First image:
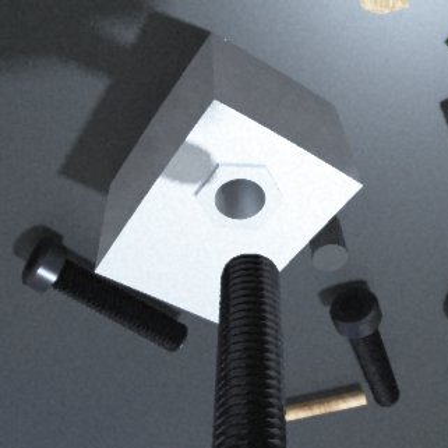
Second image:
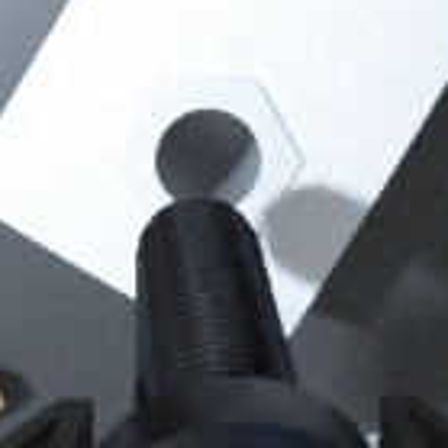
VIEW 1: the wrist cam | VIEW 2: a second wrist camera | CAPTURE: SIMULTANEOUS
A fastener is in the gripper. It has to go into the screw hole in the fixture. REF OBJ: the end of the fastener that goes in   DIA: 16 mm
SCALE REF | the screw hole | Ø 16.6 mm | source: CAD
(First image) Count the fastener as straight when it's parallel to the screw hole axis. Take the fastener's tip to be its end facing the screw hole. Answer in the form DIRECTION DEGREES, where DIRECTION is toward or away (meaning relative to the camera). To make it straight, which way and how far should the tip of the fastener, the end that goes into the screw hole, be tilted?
toward 4
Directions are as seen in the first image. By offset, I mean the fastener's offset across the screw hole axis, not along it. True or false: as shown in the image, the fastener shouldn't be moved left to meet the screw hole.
False
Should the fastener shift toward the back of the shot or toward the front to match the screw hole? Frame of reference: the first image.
Toward the back
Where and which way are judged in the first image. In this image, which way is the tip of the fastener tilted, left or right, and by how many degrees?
Right, 3 degrees
